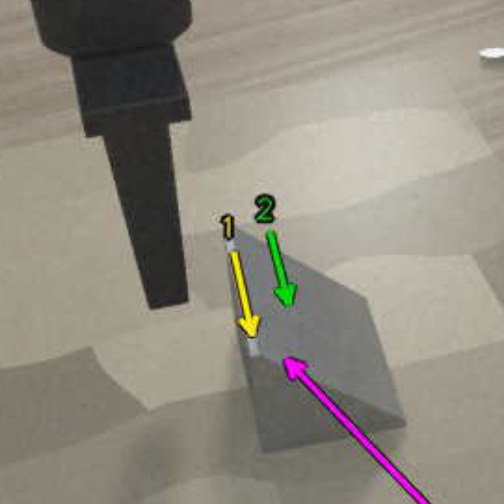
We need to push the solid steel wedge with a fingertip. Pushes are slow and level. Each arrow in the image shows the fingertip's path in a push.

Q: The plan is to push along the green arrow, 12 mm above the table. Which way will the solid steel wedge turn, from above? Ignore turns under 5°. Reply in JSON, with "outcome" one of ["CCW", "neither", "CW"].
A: {"outcome": "neither"}
